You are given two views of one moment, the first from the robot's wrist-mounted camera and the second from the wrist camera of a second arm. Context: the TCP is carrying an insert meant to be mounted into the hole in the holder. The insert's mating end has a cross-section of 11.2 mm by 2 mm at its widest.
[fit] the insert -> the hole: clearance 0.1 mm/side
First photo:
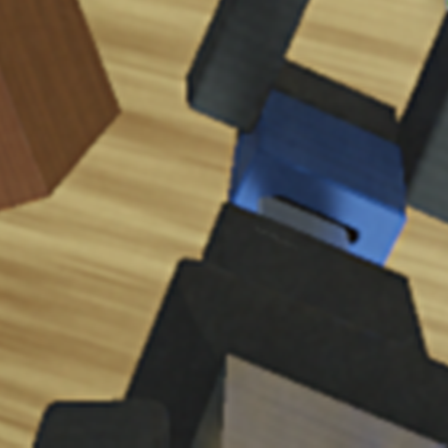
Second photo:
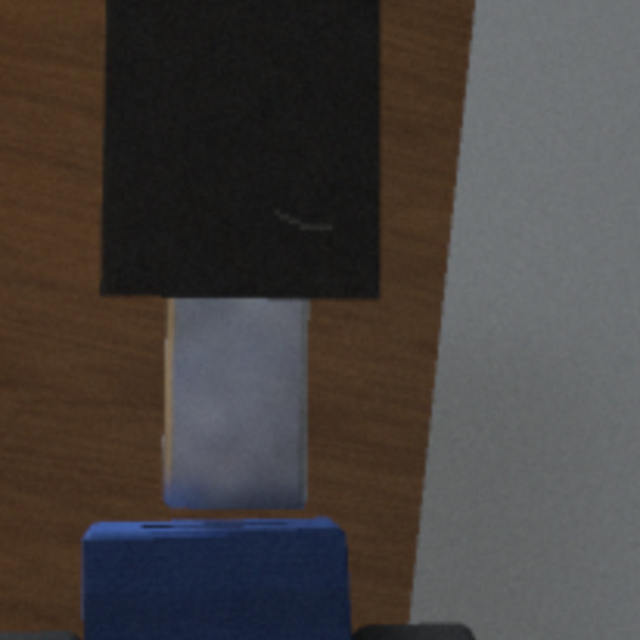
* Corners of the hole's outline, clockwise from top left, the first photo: [275, 192], [363, 231], [355, 247], [267, 207]
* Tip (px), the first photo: [301, 219]
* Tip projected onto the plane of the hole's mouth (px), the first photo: [301, 213]
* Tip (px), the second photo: [234, 505]
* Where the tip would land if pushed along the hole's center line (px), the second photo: [235, 524]
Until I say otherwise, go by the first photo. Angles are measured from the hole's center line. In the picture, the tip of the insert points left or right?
left
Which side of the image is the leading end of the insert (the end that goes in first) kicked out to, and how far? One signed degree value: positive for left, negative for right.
2°
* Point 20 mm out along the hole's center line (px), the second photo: [204, 262]
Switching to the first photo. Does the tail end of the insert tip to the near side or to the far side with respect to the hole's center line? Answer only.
Near side
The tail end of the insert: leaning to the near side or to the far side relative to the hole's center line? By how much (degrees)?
12° to the near side
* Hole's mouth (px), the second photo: [212, 525]
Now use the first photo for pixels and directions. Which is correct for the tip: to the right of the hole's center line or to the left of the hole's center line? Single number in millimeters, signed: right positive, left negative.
-1.6
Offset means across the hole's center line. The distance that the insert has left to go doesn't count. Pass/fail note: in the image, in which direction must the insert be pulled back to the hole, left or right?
Right
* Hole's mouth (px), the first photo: [315, 219]
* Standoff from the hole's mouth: 1.4 mm
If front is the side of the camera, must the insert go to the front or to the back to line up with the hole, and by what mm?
To the back, 0.7 mm.
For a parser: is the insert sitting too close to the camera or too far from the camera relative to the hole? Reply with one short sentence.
It is too close to the camera.
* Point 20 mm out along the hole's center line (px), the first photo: [313, 317]
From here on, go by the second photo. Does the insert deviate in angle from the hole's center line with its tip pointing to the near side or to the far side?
Far side
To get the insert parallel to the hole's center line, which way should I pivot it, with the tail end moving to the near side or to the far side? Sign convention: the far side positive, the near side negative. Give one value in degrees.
12
